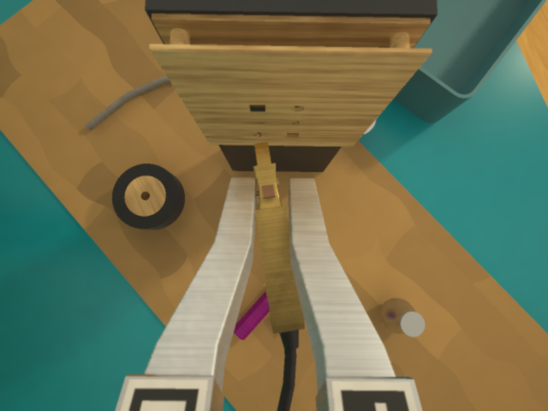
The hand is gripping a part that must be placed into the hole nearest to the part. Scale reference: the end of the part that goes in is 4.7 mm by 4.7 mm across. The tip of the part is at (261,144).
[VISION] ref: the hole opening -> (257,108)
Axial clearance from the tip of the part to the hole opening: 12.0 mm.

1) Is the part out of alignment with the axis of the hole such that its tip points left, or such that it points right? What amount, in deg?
left, 9°

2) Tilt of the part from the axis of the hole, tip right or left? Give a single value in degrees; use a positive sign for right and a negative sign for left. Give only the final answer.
-9

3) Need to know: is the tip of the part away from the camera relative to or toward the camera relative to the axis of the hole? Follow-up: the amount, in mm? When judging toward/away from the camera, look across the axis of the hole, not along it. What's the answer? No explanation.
away, 3 mm

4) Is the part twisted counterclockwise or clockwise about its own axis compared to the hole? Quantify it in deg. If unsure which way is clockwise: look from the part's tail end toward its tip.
Hard to tell from this view: somewhere between 10° clockwise and 26° counterclockwise. A closer look or another angle would help.

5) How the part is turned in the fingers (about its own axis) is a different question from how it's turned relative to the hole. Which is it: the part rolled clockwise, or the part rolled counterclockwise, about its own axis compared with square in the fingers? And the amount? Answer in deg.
Unclear from this view: probably between 8° clockwise and 28° counterclockwise. A closer look or another angle would help.

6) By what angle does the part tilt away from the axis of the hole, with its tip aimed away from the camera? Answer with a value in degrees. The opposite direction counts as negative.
0

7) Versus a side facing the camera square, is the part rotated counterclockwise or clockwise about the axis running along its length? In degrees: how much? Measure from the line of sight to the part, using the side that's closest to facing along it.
Can't tell exactly from this view: somewhere between 7° clockwise and 28° counterclockwise. A closer look or another angle would help.
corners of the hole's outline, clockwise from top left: (249,104), (265,104), (265,111), (250,111)
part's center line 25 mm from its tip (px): (271,215)
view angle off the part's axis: 72°
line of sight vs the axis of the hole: 65°
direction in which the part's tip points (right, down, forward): [-0.15, -0.98, 0.11]
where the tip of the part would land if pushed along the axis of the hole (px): (261,112)
